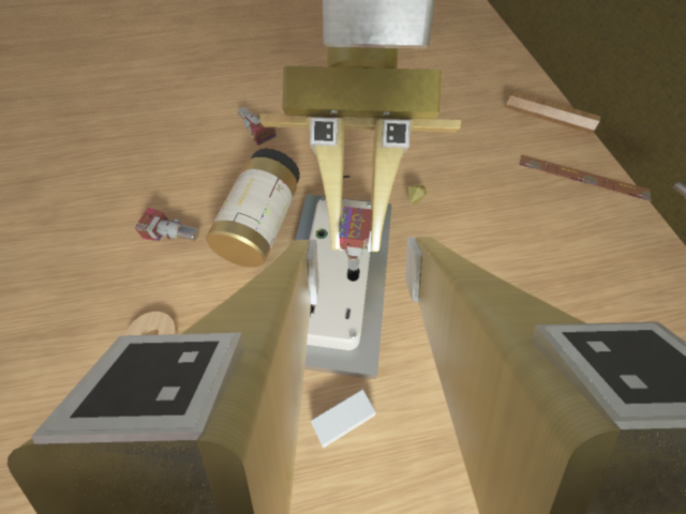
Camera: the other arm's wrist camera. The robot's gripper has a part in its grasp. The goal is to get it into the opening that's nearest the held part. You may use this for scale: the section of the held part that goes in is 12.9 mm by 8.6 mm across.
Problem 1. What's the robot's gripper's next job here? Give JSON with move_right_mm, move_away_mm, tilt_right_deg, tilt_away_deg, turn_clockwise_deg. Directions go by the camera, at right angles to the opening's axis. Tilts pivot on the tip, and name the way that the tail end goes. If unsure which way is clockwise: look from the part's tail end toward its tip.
{"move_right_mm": 0.2, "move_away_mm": 0.0, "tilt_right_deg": 0, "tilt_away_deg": 0, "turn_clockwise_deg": 0}
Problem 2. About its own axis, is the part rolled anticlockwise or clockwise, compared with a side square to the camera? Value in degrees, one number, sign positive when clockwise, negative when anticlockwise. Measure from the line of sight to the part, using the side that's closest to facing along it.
+4
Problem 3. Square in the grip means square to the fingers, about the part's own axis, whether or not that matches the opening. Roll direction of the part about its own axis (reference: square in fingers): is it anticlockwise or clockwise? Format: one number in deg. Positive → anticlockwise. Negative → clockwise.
-5
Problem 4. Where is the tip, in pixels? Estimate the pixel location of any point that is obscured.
(353, 263)
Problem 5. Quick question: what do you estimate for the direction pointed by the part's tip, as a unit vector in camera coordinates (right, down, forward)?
[0.00, 0.51, 0.86]
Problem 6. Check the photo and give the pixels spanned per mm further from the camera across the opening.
1.1
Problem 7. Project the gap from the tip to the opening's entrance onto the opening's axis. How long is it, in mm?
16.6 mm
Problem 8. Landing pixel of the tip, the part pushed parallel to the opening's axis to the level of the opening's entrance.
(353, 273)
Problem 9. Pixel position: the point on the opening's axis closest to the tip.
(354, 263)
